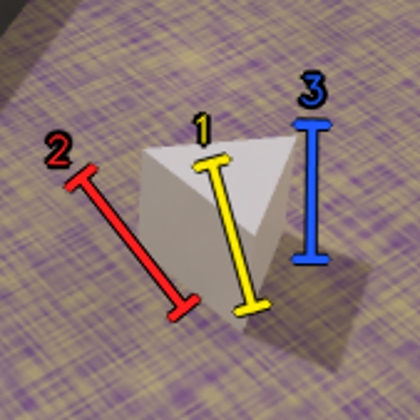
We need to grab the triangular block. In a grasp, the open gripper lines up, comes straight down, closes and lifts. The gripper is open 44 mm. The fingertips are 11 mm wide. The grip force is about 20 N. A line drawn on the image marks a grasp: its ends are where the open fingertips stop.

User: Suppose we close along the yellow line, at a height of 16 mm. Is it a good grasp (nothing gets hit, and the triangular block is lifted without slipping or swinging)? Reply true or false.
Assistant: true
